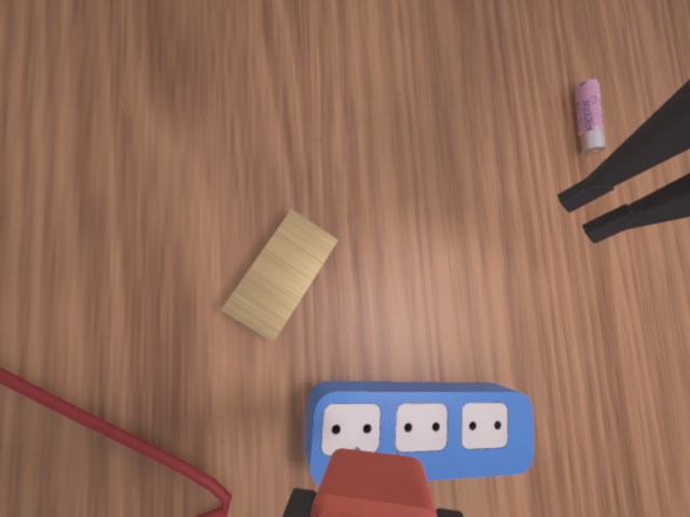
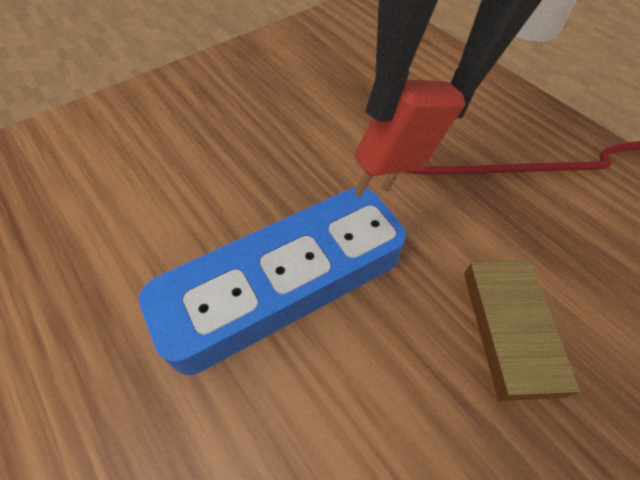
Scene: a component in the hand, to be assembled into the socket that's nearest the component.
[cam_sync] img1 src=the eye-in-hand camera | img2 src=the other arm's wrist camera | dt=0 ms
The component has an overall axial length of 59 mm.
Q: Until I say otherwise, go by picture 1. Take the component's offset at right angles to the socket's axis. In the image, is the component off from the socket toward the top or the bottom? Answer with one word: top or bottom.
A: top

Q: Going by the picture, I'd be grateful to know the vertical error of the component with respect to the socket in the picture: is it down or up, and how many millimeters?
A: Up, 3 mm

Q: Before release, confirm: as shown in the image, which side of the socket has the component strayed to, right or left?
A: Right

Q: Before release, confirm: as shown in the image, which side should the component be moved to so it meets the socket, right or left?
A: Left

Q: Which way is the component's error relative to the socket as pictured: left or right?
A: Right

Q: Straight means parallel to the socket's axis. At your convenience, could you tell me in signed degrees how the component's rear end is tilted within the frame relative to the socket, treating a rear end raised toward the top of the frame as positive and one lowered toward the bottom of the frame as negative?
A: +3°

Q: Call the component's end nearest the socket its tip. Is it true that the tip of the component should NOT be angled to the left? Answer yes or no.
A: no
